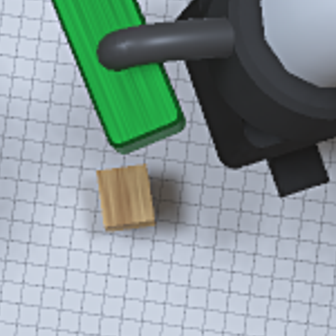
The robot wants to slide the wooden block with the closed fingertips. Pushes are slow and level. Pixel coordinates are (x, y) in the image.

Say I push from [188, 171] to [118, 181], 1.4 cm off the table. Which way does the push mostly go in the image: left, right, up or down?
left

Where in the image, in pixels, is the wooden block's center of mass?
[126, 198]

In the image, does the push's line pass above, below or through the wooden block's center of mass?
Above it

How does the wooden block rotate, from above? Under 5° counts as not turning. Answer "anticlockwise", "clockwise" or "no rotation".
anticlockwise
